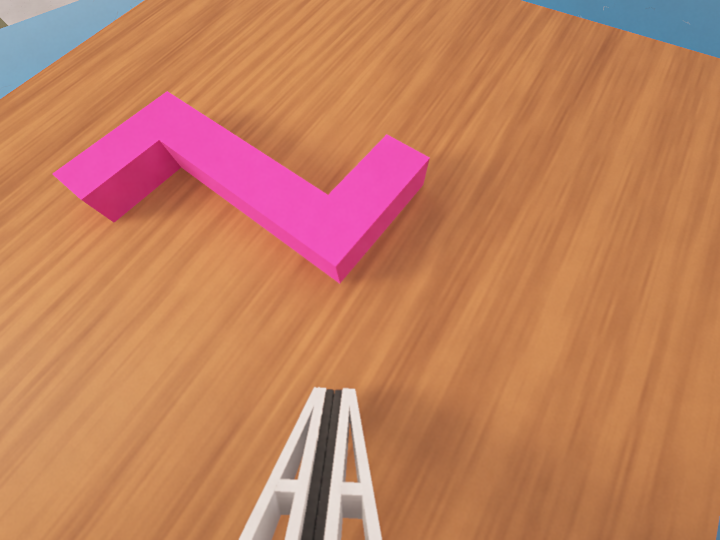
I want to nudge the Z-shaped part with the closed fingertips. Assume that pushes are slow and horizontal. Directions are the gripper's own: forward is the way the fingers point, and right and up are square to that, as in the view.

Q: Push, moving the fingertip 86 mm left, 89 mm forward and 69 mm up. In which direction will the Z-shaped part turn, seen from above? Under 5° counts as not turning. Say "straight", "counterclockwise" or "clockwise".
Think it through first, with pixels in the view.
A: The push goes from [334, 395] to [154, 109].
In the view, it goes mostly up.
The center of mass is at [246, 179]. Projected to the push's height, it's at [248, 183].
The push's line passes left of the center of mass.
Pushing up, left of the center of mass, turns it clockwise.
Answer: clockwise

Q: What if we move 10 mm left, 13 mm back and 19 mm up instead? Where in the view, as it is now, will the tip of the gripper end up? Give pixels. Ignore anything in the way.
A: [279, 386]
